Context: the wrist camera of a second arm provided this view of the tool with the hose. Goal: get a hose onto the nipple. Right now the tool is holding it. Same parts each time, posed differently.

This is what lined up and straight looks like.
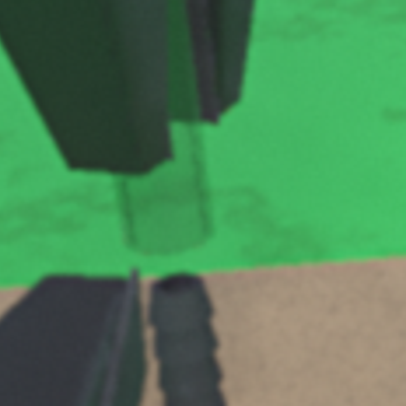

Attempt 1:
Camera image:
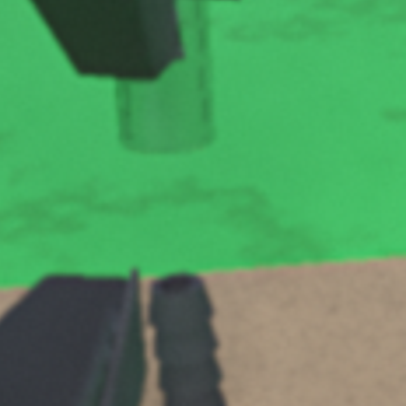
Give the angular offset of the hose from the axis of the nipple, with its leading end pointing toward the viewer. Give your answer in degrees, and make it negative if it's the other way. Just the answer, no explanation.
4
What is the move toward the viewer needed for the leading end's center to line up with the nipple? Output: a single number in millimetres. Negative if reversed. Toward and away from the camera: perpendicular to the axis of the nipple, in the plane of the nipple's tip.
-1.2
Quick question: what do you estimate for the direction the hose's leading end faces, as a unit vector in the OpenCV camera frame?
[0.02, 0.94, 0.34]

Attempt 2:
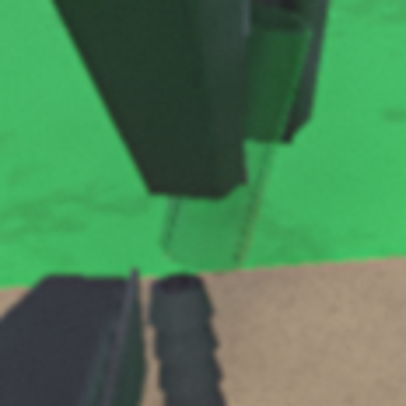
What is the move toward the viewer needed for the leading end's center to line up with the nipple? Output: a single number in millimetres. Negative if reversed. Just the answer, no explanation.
4.7
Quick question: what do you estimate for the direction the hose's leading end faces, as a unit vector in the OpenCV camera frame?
[-0.28, 0.88, 0.39]

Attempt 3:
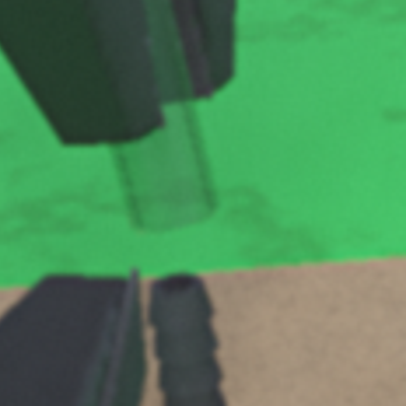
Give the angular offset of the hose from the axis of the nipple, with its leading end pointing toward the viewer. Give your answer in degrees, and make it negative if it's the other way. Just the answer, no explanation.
7
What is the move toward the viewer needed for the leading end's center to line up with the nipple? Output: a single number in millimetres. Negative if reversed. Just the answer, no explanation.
0.7
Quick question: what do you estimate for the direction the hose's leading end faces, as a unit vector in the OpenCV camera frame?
[0.21, 0.93, 0.31]

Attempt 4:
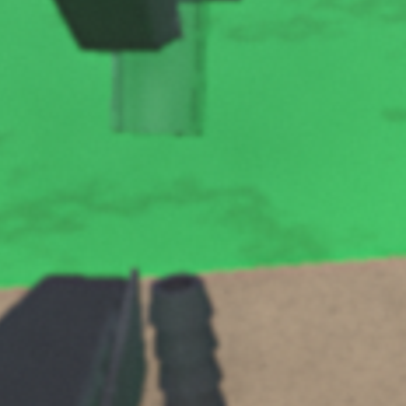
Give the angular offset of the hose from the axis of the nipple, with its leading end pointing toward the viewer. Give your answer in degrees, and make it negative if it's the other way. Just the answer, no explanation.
18
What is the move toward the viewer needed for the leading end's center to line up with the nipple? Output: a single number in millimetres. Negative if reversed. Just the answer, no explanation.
3.7
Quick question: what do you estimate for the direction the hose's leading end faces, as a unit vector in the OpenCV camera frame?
[-0.05, 0.99, 0.09]

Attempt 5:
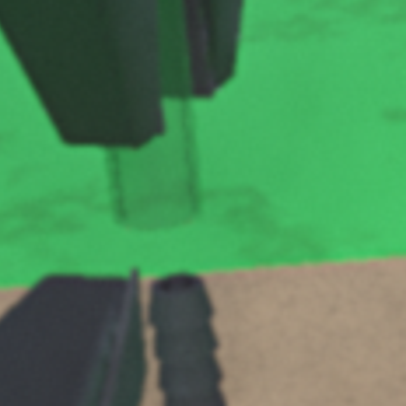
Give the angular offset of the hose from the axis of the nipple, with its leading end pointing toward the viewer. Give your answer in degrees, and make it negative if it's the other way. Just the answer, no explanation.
3
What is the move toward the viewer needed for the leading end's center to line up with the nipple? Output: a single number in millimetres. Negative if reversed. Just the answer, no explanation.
4.7
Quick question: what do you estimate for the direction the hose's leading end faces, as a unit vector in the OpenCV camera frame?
[0.06, 0.93, 0.36]

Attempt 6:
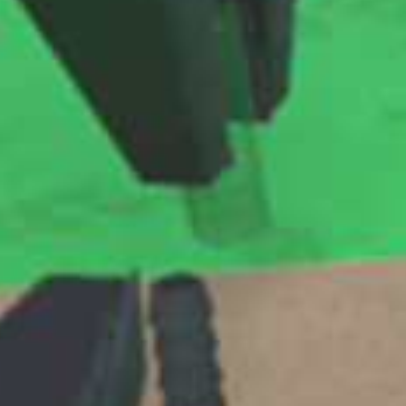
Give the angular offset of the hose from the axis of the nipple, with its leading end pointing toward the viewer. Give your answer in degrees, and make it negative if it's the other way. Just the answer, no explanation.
-7
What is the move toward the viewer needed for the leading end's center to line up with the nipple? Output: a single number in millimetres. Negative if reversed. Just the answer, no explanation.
16.7
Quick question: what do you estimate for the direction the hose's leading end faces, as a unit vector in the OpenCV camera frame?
[0.12, 0.84, 0.52]

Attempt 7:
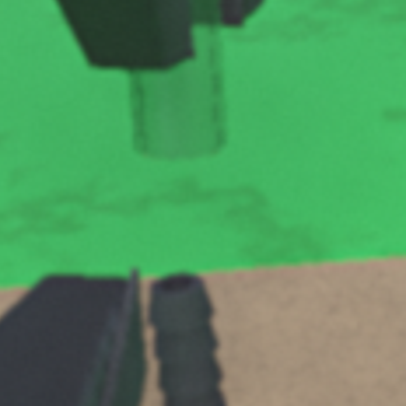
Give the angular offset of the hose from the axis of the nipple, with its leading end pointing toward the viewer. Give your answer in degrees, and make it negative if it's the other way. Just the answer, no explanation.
4
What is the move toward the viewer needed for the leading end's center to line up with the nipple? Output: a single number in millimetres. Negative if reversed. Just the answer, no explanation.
2.8
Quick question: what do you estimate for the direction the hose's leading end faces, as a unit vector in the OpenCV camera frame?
[0.03, 0.94, 0.34]
